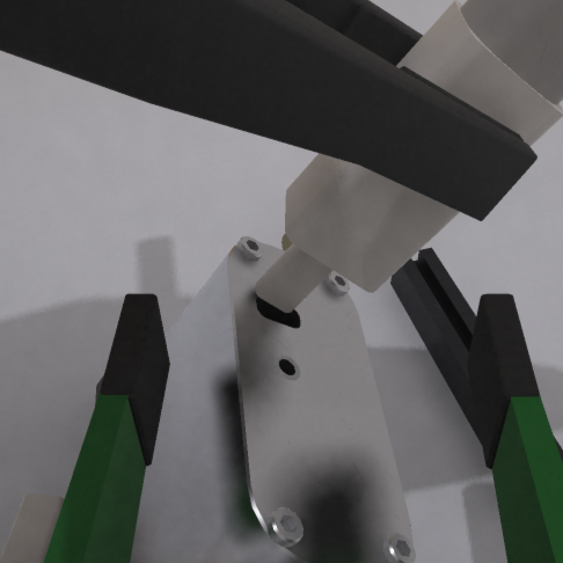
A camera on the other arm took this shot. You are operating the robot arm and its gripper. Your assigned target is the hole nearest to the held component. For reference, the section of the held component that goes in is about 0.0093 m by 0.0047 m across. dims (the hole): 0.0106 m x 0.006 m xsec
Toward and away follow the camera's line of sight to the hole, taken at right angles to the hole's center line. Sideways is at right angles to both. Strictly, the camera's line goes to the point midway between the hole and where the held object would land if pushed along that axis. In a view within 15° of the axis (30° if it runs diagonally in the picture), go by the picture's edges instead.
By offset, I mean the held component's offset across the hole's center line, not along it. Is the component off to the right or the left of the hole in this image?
The left
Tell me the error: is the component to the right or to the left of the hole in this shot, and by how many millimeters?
To the left, 2.8 millimeters
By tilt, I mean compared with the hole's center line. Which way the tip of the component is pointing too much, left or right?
It points too much to the left.
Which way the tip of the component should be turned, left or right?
It should be turned to the right.
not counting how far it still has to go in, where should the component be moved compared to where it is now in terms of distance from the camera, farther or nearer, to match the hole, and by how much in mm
nearer, 1.7 mm
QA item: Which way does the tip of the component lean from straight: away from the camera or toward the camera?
The tip leans 3.4° toward the camera.
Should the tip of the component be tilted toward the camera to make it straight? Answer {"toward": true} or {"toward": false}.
{"toward": false}
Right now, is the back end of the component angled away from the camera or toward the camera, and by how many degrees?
Away from the camera, 3.4 degrees
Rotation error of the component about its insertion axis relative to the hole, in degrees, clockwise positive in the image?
+10.5
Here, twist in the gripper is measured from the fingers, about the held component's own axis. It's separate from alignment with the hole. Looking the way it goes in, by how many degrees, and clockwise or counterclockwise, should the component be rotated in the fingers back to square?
It should be rotated 10.1° counterclockwise back to square.
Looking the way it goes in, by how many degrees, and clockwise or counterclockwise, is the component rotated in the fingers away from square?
It's rotated 10.1° clockwise away from square.
